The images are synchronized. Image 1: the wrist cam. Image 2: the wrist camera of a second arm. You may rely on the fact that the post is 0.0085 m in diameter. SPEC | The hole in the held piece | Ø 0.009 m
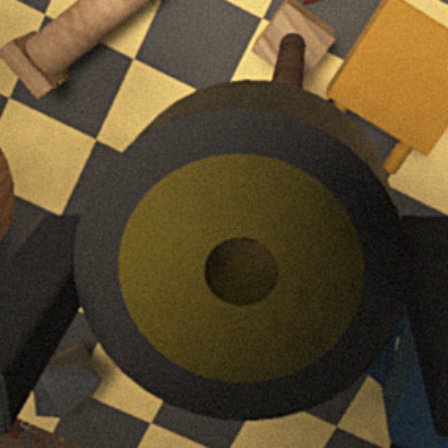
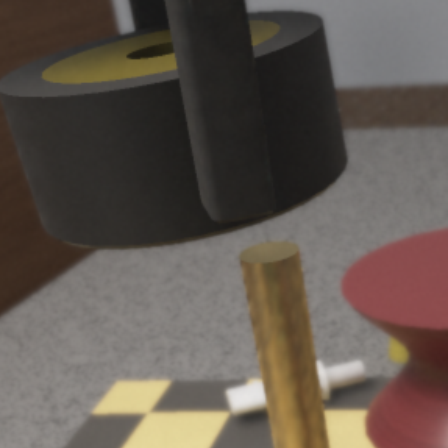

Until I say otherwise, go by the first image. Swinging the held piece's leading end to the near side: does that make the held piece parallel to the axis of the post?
yes
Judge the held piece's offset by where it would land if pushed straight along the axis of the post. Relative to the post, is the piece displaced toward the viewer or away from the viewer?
Toward the viewer
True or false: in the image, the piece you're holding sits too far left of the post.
True
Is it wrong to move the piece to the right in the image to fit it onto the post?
No
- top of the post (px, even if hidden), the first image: [264, 230]
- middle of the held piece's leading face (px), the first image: [254, 213]
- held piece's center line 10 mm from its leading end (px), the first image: [248, 242]
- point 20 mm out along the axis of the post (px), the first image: [254, 298]
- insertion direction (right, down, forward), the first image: [0.01, -0.24, 0.97]
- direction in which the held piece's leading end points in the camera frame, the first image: [0.01, -0.19, 0.98]
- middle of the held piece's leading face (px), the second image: [198, 190]
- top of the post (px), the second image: [269, 251]
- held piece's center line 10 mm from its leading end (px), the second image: [179, 116]
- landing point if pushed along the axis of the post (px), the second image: [212, 265]
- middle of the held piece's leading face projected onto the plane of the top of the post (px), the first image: [260, 185]
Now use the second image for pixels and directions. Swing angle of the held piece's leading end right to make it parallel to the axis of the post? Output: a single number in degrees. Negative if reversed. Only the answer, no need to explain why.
-3
